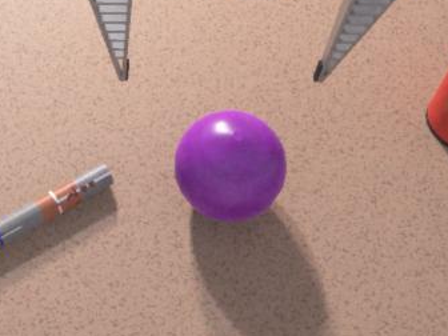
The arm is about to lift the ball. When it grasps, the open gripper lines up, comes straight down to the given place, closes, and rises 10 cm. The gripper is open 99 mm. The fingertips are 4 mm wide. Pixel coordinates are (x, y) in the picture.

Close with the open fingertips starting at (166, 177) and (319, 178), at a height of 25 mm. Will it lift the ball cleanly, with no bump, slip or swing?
Yes.
